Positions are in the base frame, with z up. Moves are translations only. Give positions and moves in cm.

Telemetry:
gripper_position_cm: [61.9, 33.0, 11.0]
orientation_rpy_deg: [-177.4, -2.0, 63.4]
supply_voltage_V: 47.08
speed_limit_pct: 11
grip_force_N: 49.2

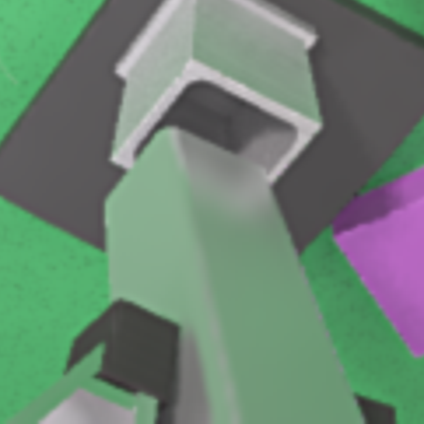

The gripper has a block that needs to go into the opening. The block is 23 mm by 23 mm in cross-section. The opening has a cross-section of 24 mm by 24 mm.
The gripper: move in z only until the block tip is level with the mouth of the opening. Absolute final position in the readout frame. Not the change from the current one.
[61.9, 33.0, 10.5]
